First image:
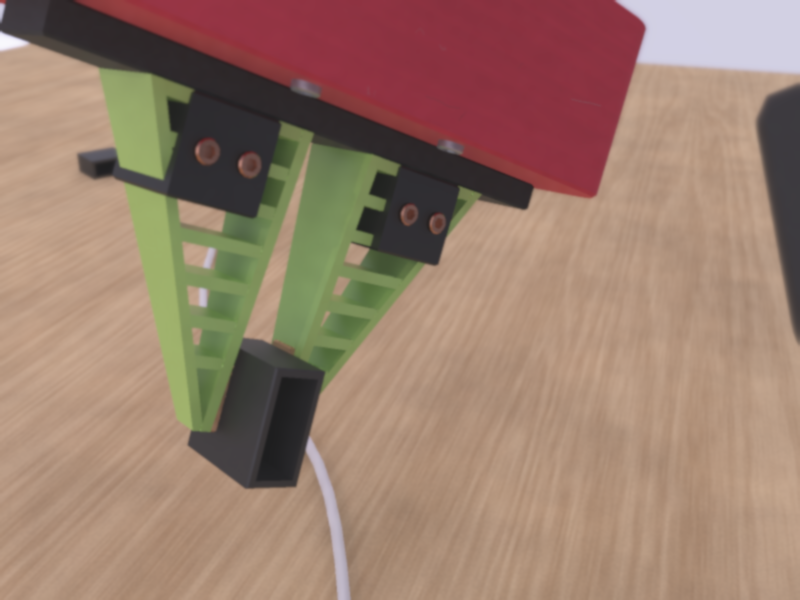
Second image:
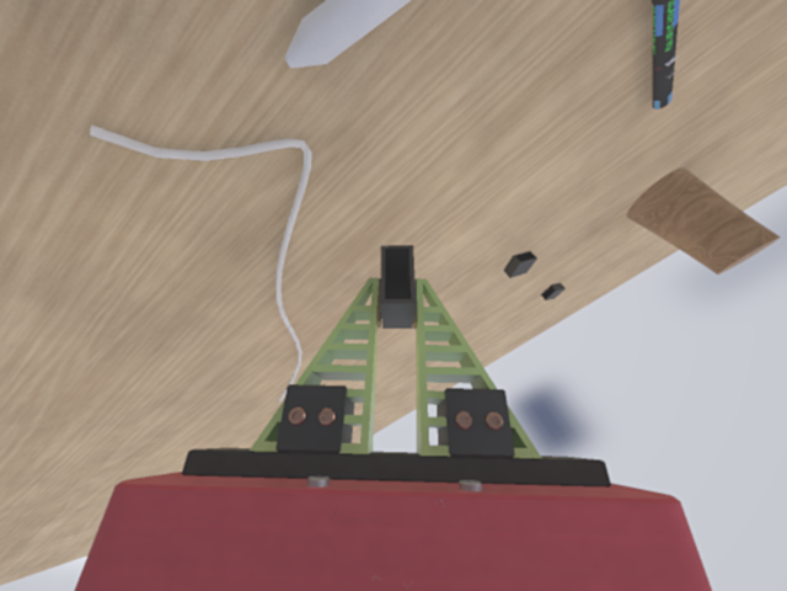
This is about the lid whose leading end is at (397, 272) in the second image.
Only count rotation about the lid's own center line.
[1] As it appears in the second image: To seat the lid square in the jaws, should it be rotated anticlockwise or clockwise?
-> Clockwise
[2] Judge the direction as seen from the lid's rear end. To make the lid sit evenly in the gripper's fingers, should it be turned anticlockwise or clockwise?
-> Anticlockwise
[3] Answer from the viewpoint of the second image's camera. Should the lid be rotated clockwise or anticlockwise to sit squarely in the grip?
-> Clockwise
